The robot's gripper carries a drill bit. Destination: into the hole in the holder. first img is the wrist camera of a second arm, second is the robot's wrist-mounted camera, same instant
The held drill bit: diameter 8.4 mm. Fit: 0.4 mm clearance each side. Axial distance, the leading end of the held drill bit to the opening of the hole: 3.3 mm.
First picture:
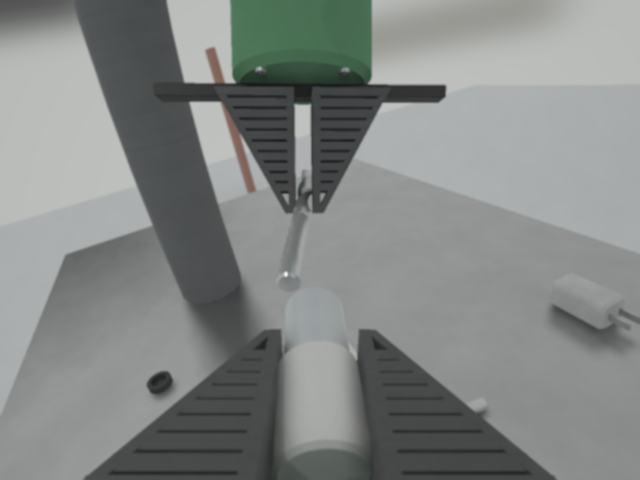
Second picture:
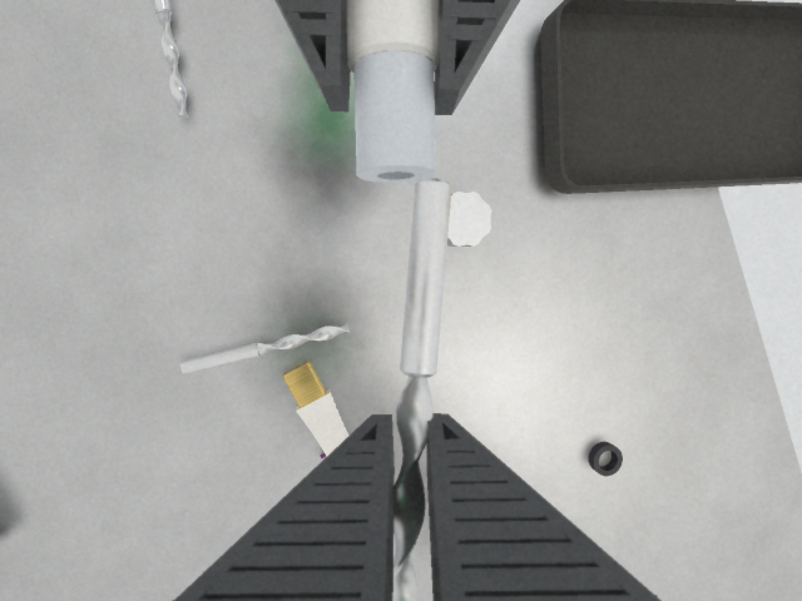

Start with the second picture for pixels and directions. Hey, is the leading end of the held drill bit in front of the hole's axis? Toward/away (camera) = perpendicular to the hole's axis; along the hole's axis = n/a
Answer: Yes

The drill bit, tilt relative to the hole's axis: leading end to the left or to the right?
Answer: Right

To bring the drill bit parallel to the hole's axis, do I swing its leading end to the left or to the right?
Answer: Left

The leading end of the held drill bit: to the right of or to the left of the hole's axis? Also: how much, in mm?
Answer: Right, 9 mm

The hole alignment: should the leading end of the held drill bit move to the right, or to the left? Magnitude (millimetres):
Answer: Left, 9 mm

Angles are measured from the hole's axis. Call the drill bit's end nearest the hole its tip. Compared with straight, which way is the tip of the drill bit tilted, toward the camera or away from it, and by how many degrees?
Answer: Away from the camera, 3.2°
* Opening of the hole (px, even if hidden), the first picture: [314, 309]
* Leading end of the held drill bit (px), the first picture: [288, 284]
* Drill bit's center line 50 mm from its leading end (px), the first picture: [301, 213]
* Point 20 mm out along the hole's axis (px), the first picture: [312, 276]
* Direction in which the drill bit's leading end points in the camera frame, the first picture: [-0.05, 0.53, -0.85]
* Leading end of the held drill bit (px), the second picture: [433, 182]
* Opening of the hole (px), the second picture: [396, 175]
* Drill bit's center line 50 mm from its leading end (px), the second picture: [415, 402]
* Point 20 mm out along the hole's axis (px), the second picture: [397, 258]
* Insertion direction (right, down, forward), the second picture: [-0.02, -1.00, -0.06]
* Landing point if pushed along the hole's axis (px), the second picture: [433, 167]
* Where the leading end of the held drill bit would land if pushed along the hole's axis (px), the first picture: [287, 290]

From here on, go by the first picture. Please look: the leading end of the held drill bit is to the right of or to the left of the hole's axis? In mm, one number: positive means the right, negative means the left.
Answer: -9

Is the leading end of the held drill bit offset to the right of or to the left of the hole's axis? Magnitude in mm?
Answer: Left, 9 mm

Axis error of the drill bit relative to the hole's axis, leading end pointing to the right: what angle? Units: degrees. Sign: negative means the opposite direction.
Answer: -5.8

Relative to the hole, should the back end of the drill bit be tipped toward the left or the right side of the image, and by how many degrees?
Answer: Toward the left side, 5.8 degrees
